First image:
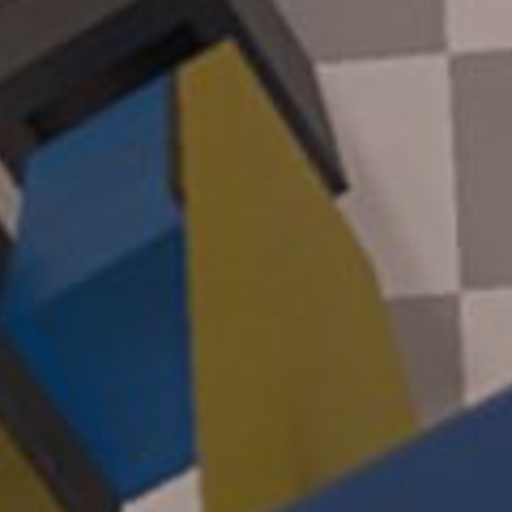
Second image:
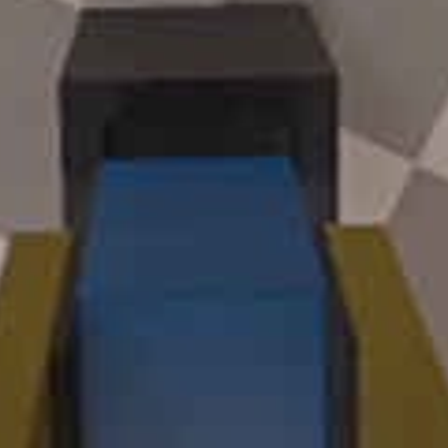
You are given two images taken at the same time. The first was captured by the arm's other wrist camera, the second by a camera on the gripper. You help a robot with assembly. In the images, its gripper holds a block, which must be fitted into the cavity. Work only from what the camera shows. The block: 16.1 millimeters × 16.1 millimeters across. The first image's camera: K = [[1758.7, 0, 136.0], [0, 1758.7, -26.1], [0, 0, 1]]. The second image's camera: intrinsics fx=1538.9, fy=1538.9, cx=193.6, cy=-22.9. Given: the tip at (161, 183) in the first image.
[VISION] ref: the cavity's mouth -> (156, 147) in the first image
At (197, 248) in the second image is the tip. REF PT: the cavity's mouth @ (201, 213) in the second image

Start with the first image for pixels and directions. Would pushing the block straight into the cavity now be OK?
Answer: Yes. It's lined up and straight, so push it straight in.
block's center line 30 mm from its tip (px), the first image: (164, 349)
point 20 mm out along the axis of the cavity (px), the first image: (157, 237)
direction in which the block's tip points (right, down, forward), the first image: [0.01, -0.26, 0.97]
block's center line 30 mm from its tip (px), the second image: (202, 401)
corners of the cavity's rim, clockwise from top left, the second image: (102, 122), (296, 118), (297, 302), (108, 306)
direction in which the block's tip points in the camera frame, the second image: [-0.01, -0.17, 0.99]
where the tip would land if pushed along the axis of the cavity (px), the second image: (196, 214)
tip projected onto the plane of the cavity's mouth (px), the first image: (160, 144)
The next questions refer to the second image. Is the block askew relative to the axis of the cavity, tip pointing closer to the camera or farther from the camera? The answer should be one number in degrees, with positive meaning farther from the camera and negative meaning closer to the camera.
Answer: 0
